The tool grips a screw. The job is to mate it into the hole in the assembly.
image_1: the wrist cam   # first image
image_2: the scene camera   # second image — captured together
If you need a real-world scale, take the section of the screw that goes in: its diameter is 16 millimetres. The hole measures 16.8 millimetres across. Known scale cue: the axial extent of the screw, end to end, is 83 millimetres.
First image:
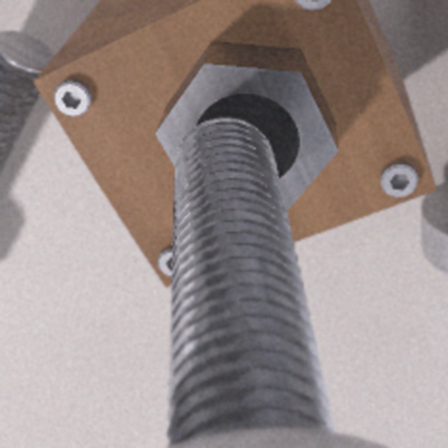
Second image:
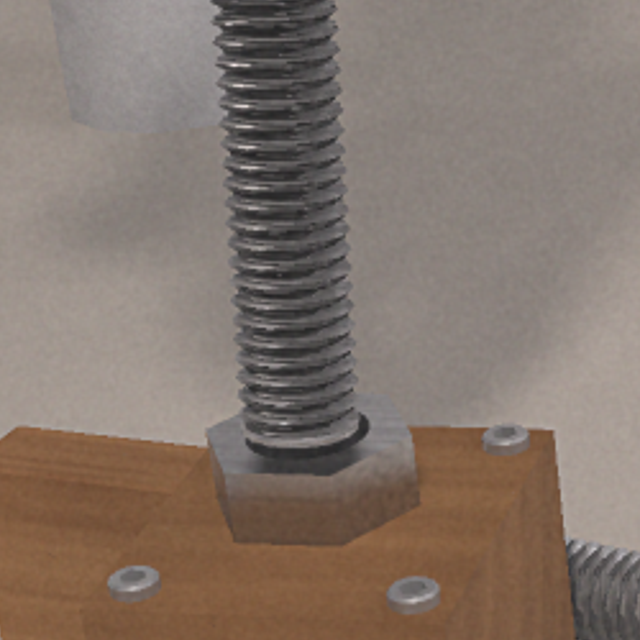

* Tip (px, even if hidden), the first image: [224, 161]
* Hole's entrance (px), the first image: [246, 142]
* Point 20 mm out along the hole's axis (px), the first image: [236, 208]
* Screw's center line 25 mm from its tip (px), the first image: [232, 249]
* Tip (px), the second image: [300, 430]
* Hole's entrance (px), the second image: [307, 432]
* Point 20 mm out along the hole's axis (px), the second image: [286, 293]
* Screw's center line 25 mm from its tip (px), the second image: [289, 245]
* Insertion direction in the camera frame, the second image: [0.07, 0.87, 0.49]
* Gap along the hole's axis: 2.2 mm
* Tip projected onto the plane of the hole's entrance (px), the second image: [302, 445]
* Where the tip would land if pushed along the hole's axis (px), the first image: [225, 154]

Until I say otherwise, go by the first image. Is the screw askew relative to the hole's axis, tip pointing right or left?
Left

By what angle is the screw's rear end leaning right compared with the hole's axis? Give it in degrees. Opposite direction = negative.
+7

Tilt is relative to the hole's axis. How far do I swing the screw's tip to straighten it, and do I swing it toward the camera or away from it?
3°, toward the camera

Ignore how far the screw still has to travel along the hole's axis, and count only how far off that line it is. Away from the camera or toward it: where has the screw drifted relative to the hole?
Away from it

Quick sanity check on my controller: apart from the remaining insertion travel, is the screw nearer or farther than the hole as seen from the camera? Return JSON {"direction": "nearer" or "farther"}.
{"direction": "farther"}

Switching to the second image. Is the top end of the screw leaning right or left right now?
Right

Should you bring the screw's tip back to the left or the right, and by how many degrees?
The right, 5°

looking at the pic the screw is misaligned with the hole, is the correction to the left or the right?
to the right

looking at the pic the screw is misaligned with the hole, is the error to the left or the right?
to the left
